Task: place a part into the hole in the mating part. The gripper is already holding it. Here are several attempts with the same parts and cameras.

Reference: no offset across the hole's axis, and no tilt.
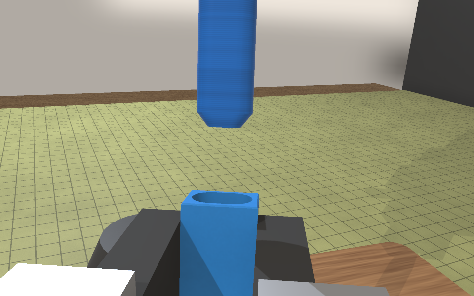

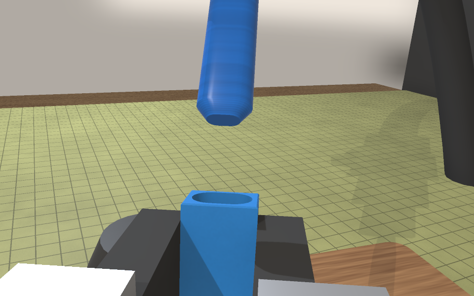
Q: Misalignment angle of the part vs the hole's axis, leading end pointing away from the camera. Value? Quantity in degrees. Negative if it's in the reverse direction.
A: -35

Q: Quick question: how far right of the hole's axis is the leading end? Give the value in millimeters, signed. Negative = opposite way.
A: 0

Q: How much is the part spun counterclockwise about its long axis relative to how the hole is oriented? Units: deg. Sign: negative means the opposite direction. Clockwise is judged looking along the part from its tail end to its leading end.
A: 2
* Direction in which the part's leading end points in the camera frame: [-0.06, 0.89, -0.45]

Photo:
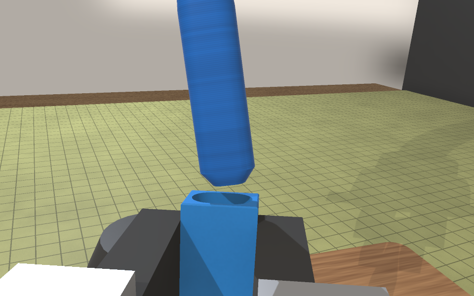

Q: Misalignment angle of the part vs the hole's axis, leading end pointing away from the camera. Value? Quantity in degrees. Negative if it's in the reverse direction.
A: -1

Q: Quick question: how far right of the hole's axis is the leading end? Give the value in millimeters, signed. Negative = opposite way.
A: 2

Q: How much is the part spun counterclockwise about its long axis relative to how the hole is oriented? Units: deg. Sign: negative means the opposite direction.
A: 0
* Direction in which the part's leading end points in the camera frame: [0.13, 0.98, 0.13]

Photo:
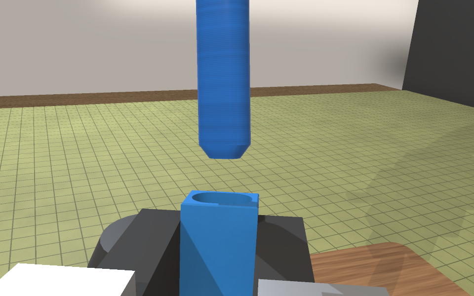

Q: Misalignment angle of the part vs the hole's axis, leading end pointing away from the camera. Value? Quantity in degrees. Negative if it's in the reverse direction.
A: -4

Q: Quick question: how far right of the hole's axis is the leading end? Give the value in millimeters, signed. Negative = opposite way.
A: 0

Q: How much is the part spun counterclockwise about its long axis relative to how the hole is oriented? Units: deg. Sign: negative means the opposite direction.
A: -20
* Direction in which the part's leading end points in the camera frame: [0.01, 1.00, 0.07]

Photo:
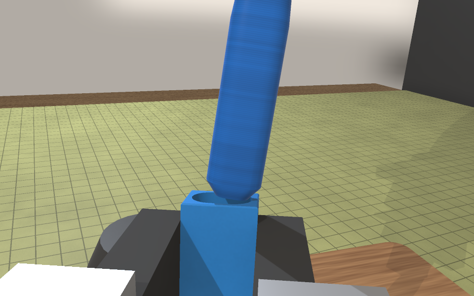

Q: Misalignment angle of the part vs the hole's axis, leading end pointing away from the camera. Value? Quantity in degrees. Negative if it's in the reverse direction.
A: 3

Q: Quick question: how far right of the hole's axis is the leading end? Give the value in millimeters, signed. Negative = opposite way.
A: 3

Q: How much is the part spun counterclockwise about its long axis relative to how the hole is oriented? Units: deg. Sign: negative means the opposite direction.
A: 4
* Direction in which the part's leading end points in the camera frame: [-0.16, 0.97, 0.18]

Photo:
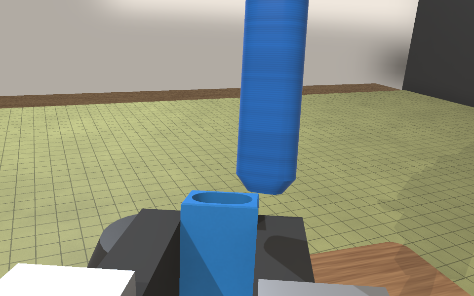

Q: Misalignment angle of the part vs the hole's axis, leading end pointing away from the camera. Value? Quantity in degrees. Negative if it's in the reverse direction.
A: -1

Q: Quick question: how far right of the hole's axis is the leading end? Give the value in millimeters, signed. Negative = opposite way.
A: 11

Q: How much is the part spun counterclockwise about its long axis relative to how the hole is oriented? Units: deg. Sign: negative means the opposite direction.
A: -16
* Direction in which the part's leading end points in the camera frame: [-0.05, 0.99, 0.12]

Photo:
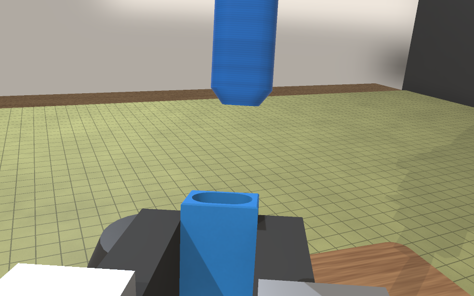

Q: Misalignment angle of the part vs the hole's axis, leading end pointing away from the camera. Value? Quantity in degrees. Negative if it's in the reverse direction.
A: -1

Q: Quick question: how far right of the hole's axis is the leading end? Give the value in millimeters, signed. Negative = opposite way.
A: 4

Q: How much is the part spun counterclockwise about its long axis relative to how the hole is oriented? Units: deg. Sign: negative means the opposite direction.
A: 0
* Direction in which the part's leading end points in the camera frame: [-0.06, 0.99, 0.13]

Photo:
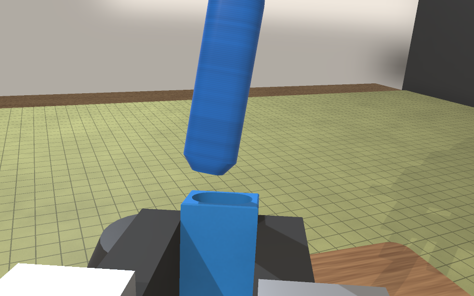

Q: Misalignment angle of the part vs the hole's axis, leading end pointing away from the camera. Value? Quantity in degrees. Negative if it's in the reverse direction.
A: -1

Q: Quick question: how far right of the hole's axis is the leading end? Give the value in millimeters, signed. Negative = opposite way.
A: -4

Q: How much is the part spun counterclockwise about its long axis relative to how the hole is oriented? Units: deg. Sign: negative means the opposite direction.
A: -4
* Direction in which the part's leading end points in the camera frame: [-0.17, 0.98, 0.11]
